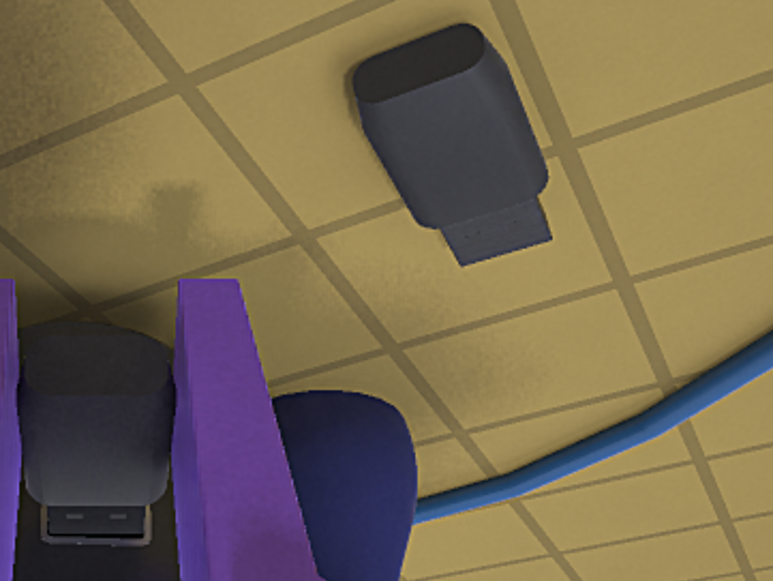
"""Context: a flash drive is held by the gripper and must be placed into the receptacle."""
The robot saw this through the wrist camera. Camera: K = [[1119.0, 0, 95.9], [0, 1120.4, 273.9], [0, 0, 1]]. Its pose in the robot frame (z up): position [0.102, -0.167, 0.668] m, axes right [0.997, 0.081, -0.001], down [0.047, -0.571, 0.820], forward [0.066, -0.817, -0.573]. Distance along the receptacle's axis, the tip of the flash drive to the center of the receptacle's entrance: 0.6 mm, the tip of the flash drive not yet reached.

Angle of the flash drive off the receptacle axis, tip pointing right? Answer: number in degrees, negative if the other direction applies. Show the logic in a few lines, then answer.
Tip at [96, 517]
30 mm back along its center line: [96, 401]
If it were straight, that would be at [119, 405]
The difference has a component of 23.4 px left
At about 9.49 px/mm, that's 23.4 / 9.49 = 2.5 mm
Its tail end leans asin(2.5 / 30) = 5° that way, so its tip points right
So: 5
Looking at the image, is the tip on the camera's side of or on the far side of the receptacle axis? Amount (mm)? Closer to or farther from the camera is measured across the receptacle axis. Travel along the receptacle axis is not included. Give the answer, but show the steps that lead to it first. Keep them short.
Tip at [96, 517], receptacle at [95, 519]
Gap along the axis ≈ 0.6 mm
Pushed straight in, it lands at [95, 519]
Its miss has a component of 0.4 px away from the camera
Scale that way ≈ 7.38 px/mm
Offset = 0.4 / 7.38 = 0.1 mm
So: Far side, 0.1 mm
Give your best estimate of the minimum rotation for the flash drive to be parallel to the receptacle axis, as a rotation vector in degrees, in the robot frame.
[1, 0, -5]
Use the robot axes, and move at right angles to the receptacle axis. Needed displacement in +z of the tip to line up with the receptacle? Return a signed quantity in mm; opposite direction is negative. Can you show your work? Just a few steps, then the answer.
Move right ≈ 0.0 mm, along [0.98, 0.00, 0.19]
Move away from the camera ≈ 0.0 mm, along [0.19, 0.00, -0.98]
z: 0.0 × 0.19 + 0.0 × -0.98 = 0.0 mm
So: 0.0
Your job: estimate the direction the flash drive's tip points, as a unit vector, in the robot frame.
[0.08, -1.00, 0.01]
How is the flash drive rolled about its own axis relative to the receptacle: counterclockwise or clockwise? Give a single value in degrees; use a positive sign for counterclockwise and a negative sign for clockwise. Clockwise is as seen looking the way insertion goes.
0
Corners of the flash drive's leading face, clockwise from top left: [49, 501], [143, 501], [143, 534], [48, 534]
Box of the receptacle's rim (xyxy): [47, 500, 144, 539]
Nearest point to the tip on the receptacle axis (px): [96, 517]
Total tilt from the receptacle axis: 5°
